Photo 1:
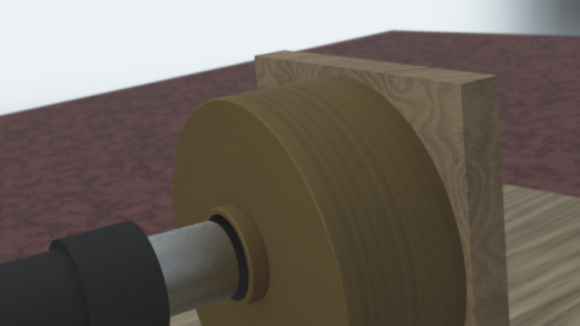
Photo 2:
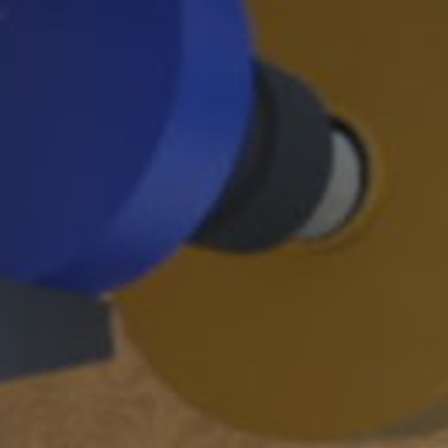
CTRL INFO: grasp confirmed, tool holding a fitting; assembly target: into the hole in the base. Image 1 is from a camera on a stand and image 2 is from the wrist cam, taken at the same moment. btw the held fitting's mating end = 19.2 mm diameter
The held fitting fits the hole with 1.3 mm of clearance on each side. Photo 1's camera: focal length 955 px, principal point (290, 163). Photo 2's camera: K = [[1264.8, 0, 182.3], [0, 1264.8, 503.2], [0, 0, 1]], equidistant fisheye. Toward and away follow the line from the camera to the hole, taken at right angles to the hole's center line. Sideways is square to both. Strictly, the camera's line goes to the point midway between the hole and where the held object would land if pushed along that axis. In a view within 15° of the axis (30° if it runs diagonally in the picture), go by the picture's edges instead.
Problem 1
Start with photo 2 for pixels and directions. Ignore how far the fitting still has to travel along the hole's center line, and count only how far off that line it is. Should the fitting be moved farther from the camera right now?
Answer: Yes
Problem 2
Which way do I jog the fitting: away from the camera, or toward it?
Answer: away
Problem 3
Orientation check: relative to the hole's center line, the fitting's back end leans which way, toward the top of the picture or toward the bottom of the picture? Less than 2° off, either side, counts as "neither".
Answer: neither
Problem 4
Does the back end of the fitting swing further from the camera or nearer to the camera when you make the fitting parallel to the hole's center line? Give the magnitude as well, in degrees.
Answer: 0°
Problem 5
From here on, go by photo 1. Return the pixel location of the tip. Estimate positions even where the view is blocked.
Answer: (220, 258)
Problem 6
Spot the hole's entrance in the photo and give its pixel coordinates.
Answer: (226, 257)
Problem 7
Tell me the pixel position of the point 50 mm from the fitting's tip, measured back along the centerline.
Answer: (14, 319)
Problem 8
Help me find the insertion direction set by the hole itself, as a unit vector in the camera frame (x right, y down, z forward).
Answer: [0.85, -0.22, 0.48]
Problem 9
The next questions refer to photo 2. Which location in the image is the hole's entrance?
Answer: (309, 175)
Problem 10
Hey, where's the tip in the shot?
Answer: (307, 182)
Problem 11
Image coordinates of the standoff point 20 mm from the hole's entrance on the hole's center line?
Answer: (249, 153)
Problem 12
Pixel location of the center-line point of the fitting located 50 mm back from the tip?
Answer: (132, 118)
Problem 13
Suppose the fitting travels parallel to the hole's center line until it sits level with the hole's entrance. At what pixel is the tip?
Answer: (313, 184)
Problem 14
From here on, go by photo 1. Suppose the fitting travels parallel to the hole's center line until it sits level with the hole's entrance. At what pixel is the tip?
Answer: (229, 256)
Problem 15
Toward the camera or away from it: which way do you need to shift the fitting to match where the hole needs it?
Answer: Away
